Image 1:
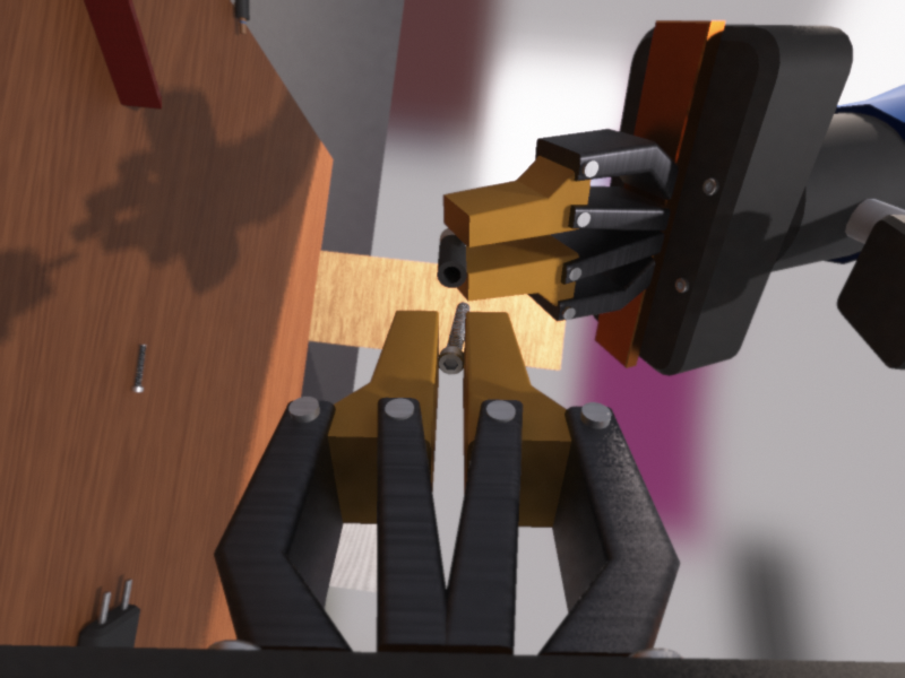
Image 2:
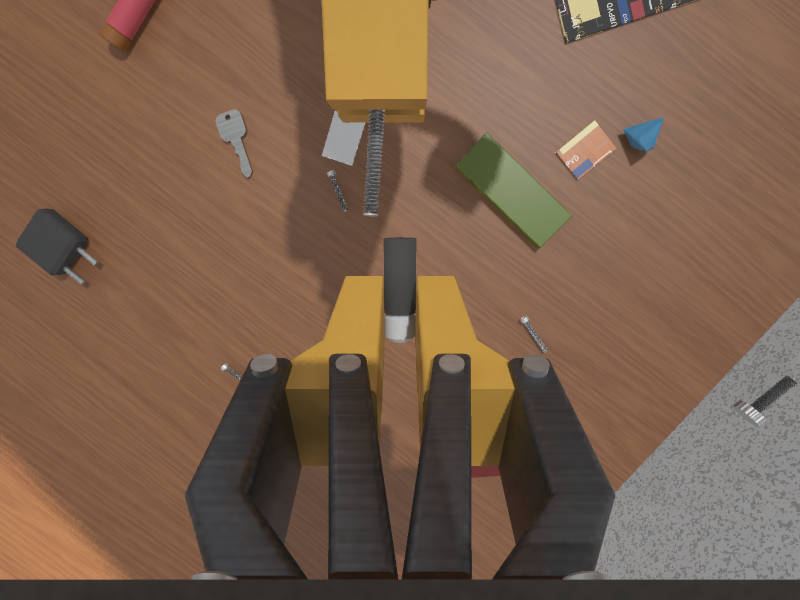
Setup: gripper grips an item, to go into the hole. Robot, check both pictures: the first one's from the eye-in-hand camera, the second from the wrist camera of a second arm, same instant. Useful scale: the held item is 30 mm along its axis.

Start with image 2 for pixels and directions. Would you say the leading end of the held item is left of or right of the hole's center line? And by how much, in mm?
left, 7.4 mm
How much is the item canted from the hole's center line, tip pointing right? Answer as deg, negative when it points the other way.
-4
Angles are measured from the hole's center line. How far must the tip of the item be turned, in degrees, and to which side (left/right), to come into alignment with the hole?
4 degrees, right
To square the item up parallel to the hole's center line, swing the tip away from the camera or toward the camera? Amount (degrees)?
away, 6 degrees
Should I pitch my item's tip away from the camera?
Yes.
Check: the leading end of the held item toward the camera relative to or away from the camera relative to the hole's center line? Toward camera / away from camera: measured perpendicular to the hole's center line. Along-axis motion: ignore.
toward
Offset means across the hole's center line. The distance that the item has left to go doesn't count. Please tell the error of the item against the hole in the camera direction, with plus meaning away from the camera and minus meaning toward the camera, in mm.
-3.1 mm
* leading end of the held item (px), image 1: [463, 307]
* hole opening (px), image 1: [451, 275]
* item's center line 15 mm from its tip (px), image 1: [457, 333]
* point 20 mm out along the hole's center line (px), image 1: [450, 310]
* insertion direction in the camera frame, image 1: [0.01, -0.56, 0.83]
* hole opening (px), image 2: [399, 238]
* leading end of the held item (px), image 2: [370, 215]
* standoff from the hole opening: 5.8 mm
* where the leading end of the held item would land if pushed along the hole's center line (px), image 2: [370, 239]
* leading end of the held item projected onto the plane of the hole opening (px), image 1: [463, 297]
